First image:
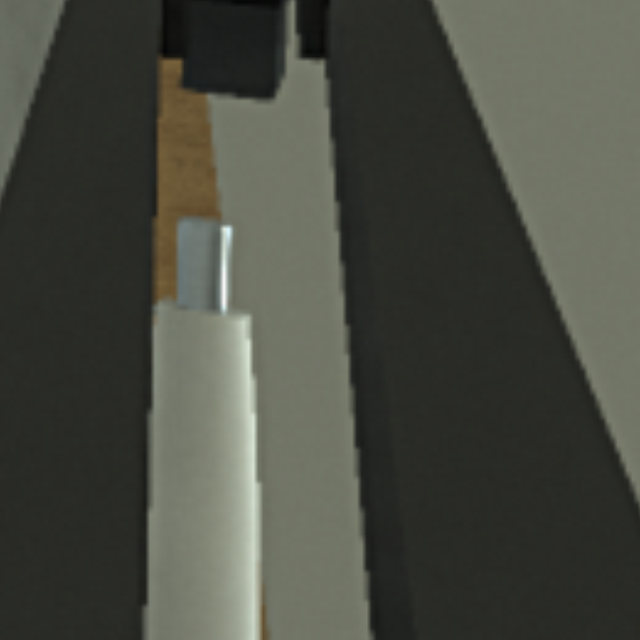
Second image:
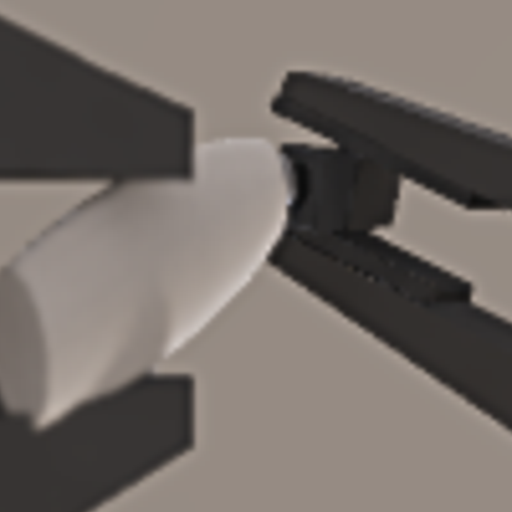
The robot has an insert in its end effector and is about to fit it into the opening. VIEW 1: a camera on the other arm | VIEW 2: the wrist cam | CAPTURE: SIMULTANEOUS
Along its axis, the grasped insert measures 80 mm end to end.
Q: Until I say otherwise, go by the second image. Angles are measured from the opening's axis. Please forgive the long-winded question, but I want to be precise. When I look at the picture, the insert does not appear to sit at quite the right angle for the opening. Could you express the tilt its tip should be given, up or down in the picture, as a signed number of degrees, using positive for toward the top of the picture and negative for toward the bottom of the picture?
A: -6°
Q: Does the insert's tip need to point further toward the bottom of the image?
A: Yes
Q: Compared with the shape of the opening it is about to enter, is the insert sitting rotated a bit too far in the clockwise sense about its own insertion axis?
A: No
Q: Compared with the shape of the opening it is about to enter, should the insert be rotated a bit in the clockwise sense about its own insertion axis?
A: Yes
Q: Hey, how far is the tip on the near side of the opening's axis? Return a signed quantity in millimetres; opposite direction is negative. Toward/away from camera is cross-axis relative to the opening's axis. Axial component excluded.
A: 2.8
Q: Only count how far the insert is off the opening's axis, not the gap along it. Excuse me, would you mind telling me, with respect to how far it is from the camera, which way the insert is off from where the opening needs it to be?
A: Too near the camera
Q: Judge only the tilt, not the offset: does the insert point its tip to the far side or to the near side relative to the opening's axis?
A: Far side
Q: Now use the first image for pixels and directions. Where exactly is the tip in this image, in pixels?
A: (204, 221)
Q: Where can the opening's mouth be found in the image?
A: (232, 85)
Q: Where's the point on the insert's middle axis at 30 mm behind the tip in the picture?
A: (194, 592)
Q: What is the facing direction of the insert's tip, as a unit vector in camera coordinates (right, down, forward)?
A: [0.03, -1.00, -0.05]
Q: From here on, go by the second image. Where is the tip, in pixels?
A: (282, 179)
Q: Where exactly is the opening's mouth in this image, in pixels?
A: (296, 187)
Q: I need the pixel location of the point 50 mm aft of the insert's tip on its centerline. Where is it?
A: (155, 261)
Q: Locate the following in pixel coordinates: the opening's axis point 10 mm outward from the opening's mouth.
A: (255, 187)
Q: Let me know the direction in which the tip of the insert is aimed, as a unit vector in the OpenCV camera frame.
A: [-0.02, -0.12, 0.99]
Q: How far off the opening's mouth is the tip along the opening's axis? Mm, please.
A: 10.8 mm
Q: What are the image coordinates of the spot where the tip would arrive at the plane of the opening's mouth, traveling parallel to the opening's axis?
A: (325, 179)
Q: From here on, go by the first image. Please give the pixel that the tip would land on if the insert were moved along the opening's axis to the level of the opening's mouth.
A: (210, 96)
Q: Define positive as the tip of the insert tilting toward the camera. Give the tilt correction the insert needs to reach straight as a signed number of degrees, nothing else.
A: 14
